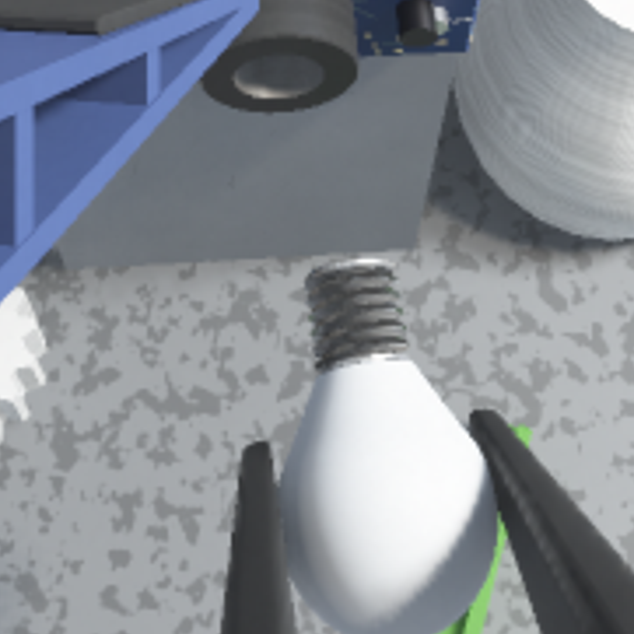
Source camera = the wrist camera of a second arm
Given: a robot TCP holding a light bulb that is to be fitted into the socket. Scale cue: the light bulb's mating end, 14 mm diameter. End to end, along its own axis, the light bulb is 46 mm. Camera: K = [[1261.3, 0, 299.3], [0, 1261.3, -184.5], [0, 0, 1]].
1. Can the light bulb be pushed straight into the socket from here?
Not yet. Swing the light bulb's tail end 4° left and 5° closer to the camera, pivoting on its leading end. Move the light bulb 8.5 mm left and 0.7 mm closer to the camera. Then push it straight in.
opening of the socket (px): [279, 76]
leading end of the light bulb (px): [348, 271]
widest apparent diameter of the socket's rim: 91 px
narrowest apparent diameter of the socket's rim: 43 px
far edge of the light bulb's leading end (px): [348, 283]
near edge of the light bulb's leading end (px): [349, 258]
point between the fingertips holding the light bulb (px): [371, 438]
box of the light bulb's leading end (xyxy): [303, 256, 394, 284]
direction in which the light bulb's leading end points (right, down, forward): [-0.13, -0.81, 0.56]
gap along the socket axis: 31.9 mm
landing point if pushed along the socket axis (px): [331, 75]
